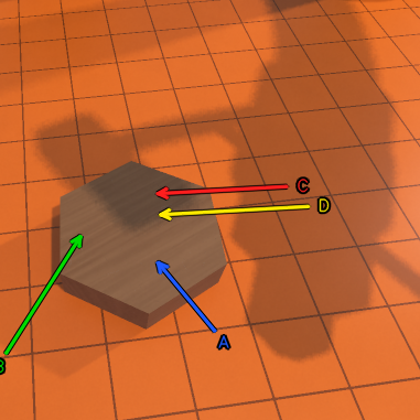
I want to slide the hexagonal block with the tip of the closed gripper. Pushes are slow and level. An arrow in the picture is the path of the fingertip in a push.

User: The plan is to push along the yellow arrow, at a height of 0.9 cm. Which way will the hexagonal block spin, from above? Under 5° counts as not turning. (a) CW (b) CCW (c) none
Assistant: b

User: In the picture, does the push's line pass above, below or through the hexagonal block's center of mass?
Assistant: Above it

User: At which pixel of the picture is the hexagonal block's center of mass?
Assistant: (138, 239)

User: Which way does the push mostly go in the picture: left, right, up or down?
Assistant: left

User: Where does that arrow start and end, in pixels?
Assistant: From (308, 206) to (160, 214)
